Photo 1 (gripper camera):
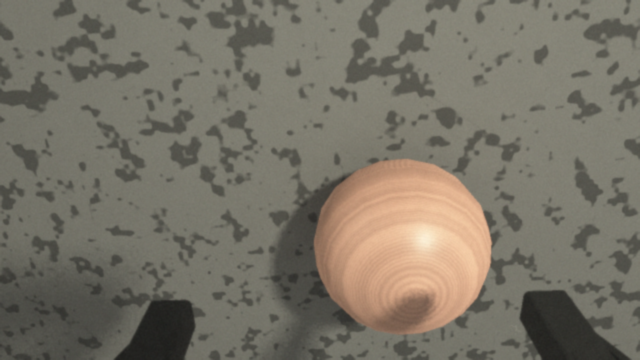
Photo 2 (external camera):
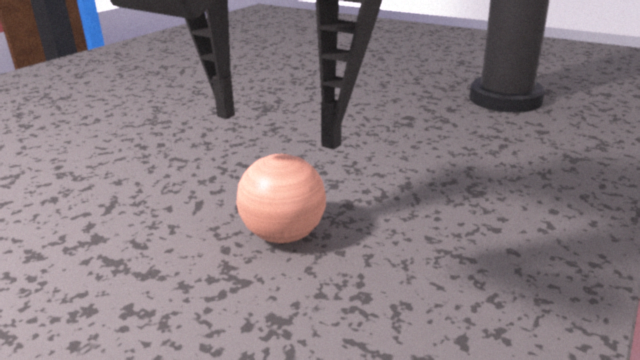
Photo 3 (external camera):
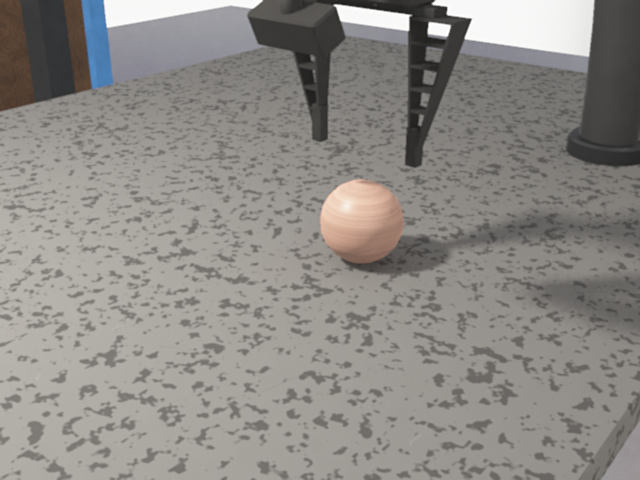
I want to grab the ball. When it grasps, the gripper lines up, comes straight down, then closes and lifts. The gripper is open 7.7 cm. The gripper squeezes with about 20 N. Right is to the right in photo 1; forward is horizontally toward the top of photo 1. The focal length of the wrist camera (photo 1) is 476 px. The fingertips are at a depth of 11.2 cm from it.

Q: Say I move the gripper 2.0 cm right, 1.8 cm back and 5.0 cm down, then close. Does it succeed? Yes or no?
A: No

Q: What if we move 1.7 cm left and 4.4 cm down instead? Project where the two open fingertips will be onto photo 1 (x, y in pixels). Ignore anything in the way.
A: (175, 223) and (414, 216)

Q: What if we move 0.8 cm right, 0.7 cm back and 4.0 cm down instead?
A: (251, 248) and (493, 242)

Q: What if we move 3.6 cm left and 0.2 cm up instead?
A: (37, 318) and (366, 310)

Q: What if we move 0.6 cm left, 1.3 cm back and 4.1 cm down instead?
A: (212, 261) and (448, 254)

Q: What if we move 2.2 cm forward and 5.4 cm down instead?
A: (228, 148) and (469, 140)

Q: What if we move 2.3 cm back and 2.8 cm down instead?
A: (224, 311) and (473, 305)
